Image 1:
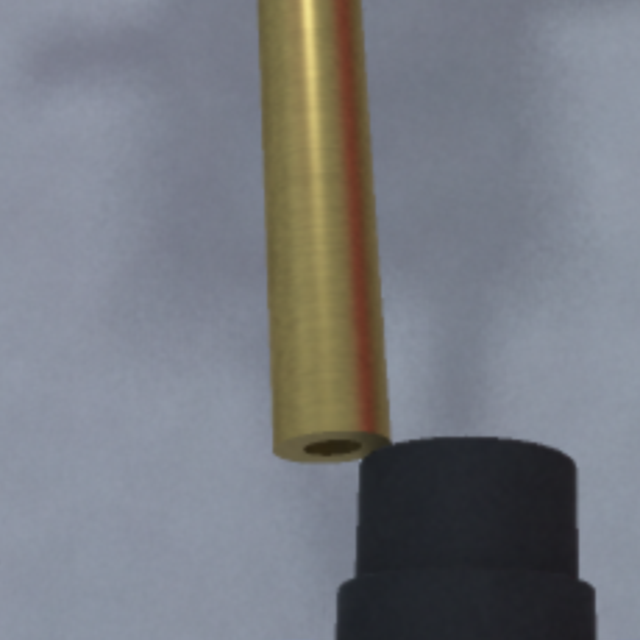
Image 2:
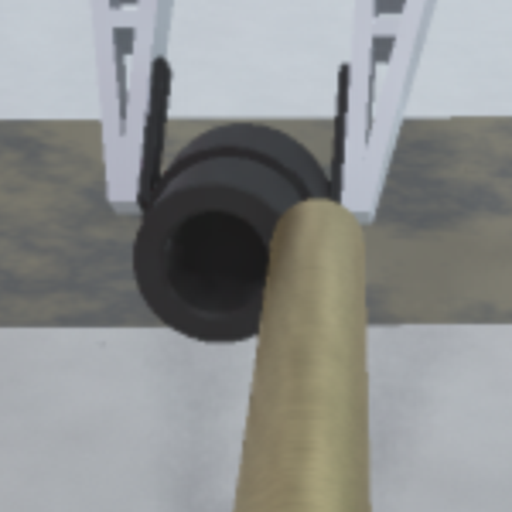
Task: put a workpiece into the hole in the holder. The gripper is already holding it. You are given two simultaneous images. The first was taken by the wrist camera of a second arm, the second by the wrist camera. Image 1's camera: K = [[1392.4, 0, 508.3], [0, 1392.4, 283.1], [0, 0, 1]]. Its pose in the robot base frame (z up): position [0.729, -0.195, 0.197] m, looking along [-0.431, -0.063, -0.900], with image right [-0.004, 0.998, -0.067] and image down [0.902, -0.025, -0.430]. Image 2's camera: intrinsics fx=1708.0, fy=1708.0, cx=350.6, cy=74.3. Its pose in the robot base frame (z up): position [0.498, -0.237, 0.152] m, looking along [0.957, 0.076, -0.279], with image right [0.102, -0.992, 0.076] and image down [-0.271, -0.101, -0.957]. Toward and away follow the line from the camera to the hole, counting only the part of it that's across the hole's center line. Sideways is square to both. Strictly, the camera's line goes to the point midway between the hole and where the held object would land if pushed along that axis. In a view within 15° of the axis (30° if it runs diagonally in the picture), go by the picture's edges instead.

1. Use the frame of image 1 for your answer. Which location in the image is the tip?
[332, 447]
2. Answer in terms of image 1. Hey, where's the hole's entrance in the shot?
[468, 464]
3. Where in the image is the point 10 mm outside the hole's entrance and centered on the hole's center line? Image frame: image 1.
[469, 364]
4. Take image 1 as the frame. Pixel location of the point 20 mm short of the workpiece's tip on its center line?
[322, 250]
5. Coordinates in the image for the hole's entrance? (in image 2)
[215, 264]
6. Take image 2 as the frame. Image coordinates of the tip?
[318, 243]
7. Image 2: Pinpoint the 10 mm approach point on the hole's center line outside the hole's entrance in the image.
[200, 291]
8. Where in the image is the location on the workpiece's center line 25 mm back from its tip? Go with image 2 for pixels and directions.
[314, 316]
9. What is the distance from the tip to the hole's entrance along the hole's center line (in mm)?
0.7
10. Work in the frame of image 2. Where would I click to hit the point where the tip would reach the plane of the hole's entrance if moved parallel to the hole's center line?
[319, 241]
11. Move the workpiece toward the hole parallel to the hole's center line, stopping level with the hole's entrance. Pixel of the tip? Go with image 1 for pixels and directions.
[332, 454]
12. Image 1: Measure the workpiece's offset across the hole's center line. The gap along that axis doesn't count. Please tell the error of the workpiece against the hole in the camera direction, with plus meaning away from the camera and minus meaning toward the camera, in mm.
-2.5 mm
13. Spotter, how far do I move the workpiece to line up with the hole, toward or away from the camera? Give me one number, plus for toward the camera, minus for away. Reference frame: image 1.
-2.5 mm
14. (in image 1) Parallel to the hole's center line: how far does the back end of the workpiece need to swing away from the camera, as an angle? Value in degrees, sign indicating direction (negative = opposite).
0
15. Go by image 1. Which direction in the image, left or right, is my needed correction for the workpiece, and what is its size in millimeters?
Right, 12.7 mm
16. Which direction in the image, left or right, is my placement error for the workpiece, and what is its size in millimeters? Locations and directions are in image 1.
Left, 12.7 mm
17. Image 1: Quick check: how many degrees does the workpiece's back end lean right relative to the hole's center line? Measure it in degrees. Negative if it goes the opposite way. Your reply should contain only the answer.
-6
